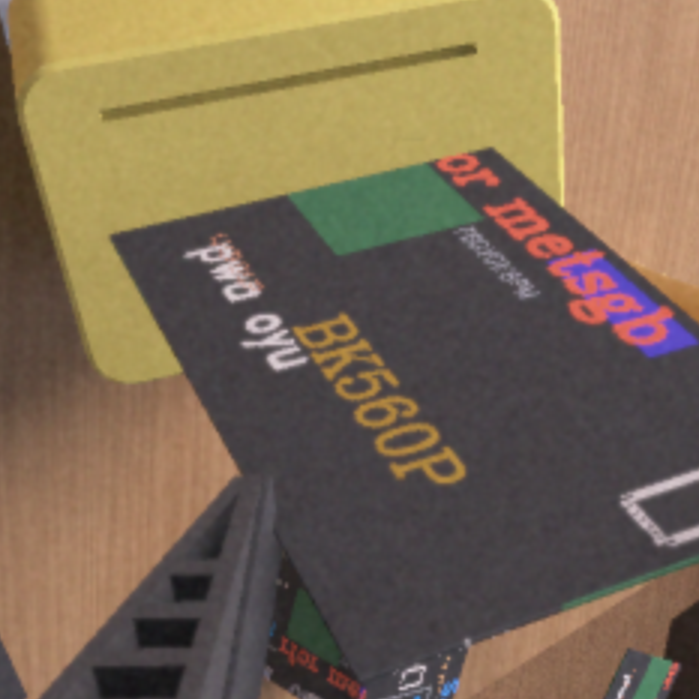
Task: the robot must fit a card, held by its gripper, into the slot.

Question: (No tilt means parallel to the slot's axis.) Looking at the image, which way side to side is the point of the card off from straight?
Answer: Left
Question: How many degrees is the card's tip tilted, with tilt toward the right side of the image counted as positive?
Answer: -8°
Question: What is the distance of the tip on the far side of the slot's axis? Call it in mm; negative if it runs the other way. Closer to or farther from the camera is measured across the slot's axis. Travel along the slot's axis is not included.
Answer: 4.7
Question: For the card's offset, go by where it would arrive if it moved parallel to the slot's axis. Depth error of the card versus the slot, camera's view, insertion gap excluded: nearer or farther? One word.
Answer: farther
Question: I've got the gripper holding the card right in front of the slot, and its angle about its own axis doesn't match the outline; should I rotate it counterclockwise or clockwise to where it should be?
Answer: Rotate it 3° counterclockwise.
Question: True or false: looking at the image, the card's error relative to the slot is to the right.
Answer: False
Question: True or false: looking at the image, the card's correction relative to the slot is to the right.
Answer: True
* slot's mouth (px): (294, 81)
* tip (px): (309, 190)
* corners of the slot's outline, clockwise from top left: (103, 109), (472, 42), (473, 54), (106, 121)
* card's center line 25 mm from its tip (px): (381, 273)
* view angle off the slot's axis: 24°
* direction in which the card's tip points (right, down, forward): [-0.44, -0.53, 0.73]
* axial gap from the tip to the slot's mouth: 22.7 mm
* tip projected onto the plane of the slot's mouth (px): (278, 123)
